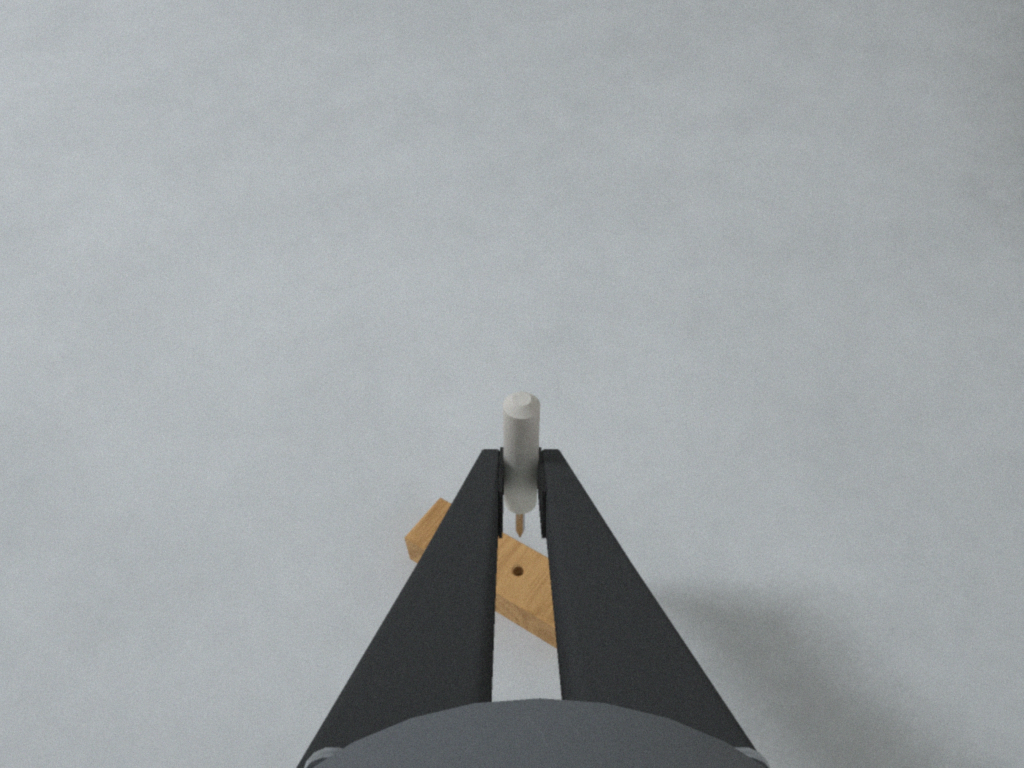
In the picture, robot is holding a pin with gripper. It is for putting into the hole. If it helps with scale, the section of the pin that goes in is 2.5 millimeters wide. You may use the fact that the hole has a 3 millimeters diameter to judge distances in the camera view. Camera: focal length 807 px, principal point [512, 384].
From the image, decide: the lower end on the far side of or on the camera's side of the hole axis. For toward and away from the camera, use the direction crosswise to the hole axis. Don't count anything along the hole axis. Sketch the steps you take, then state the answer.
Lower end at [519, 536], hole at [518, 570]
Gap along the axis ≈ 10.6 mm
Pushed straight in, it lands at [521, 558]
Its miss has a component of 11.5 px away from the camera
Scale that way ≈ 3.24 px/mm
Offset = 11.5 / 3.24 = 3.5 mm
Answer: far side
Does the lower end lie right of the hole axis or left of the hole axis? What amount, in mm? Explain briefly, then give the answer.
Lower end at [519, 536], hole at [518, 570]
Gap along the axis ≈ 10.6 mm
Pushed straight in, it lands at [521, 558]
Its miss has a component of 4.5 px right
Scale that way ≈ 3.71 px/mm
Offset = 4.5 / 3.71 = 1.2 mm
Answer: right, 1.2 mm
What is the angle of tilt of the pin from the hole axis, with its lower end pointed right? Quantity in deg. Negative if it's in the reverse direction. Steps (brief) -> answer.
Lower end at [519, 536]
50 mm back along its center line: [521, 407]
If it were straight, that would be at [508, 408]
The difference has a component of 12.9 px right
At about 4.6 px/mm, that's 12.9 / 4.6 = 2.8 mm
Its upper end leans asin(2.8 / 50) = 3° that way, so its lower end points left
Answer: -3
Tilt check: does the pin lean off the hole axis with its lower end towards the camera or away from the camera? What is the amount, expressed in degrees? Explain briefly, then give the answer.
Lower end at [519, 536]
50 mm back along its center line: [521, 407]
If it were straight, that would be at [508, 408]
The difference has a component of 0.0 px towards the camera
At about 3.4 px/mm, that's 0.0 / 3.4 = 0.0 mm
Its upper end leans asin(0.0 / 50) = 0° that way
Answer: 0°
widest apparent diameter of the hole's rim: 11 px
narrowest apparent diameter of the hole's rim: 10 px
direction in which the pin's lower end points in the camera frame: [0.00, 0.70, 0.72]
